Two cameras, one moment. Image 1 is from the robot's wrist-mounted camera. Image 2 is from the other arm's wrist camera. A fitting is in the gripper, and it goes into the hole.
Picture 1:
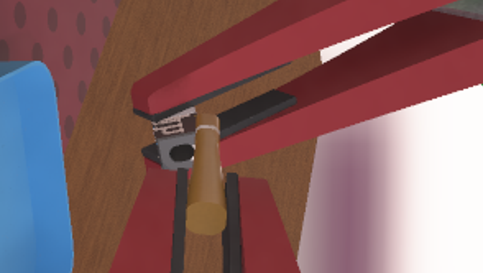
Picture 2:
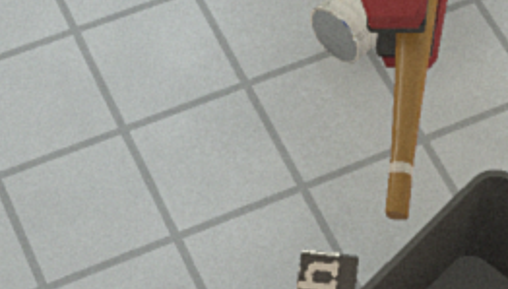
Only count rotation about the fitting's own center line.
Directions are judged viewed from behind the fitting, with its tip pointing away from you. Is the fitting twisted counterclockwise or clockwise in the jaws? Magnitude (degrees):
0°
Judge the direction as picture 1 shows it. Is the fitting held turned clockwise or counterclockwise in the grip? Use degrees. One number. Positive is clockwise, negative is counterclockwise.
0
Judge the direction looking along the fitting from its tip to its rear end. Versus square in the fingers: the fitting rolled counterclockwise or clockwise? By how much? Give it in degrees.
0°
